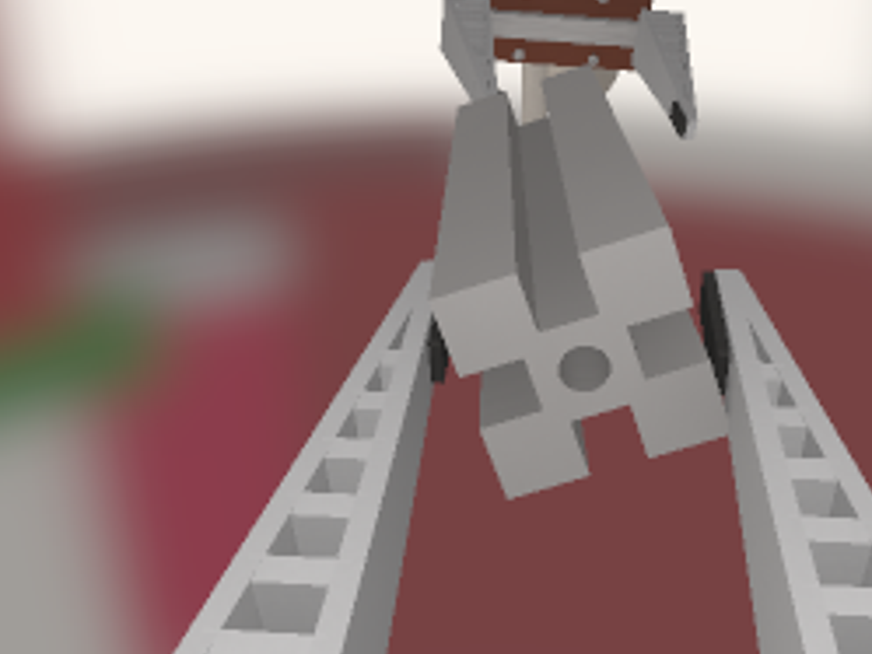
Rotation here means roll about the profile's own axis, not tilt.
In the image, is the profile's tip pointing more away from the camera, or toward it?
away

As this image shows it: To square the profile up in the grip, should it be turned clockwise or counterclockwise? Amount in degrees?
clockwise, 18°

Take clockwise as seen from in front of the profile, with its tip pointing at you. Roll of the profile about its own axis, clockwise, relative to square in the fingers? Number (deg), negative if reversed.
18
